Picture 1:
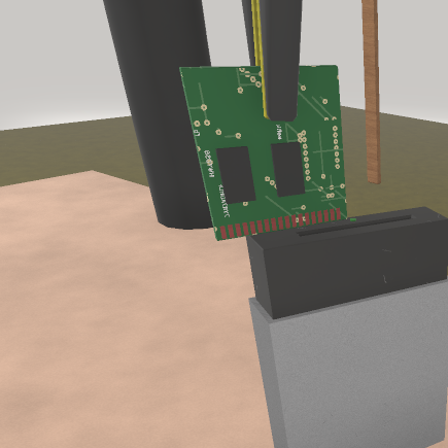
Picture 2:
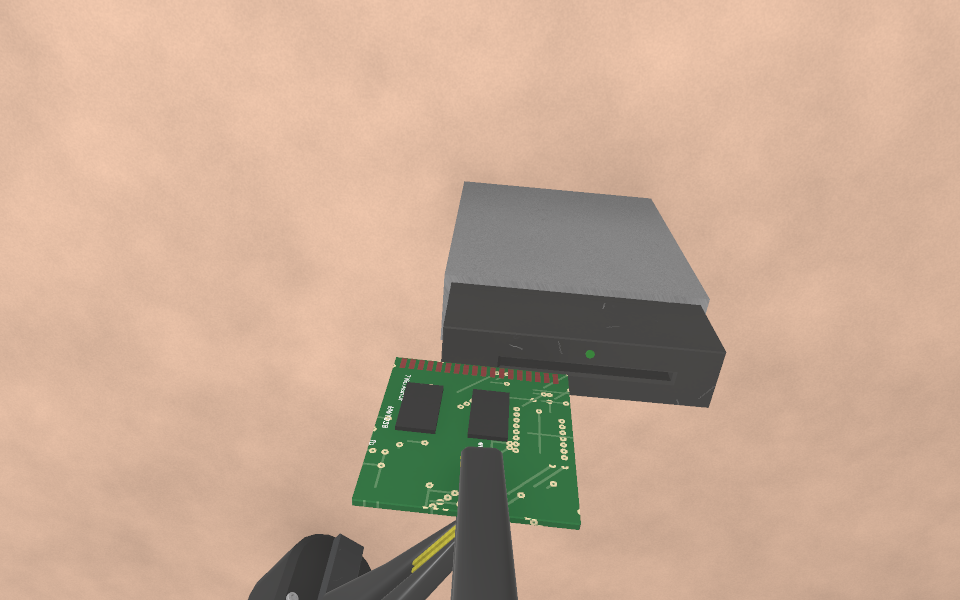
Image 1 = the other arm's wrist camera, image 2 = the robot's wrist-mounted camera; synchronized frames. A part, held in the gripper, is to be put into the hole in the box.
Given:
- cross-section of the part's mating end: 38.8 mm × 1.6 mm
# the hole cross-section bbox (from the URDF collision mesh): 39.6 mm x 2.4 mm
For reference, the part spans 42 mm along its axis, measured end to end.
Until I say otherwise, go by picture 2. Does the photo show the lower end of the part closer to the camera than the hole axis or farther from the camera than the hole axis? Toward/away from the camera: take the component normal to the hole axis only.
closer

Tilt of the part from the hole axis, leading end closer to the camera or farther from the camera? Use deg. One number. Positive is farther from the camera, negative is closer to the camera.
-2

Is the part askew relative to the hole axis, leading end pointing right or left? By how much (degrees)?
1° right
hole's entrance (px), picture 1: (359, 224)
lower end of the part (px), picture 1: (285, 228)
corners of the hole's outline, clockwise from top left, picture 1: (298, 232), (410, 215), (414, 217), (301, 235)
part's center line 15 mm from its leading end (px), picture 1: (278, 176)
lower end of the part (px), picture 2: (481, 368)
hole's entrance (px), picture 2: (586, 370)
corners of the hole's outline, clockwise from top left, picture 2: (501, 358), (673, 374), (671, 382), (500, 367)
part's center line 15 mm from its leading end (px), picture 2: (476, 411)
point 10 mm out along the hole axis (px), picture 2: (591, 397)
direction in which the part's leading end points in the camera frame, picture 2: [0.07, -0.50, 0.86]
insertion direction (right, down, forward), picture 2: [0.04, -0.47, 0.88]
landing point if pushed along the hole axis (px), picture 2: (481, 362)
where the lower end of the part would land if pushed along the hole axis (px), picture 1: (286, 236)

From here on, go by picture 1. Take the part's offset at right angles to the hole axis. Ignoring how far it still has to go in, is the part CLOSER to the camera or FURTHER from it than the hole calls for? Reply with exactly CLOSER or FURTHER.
CLOSER

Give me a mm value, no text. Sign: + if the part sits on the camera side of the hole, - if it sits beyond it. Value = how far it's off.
9.4
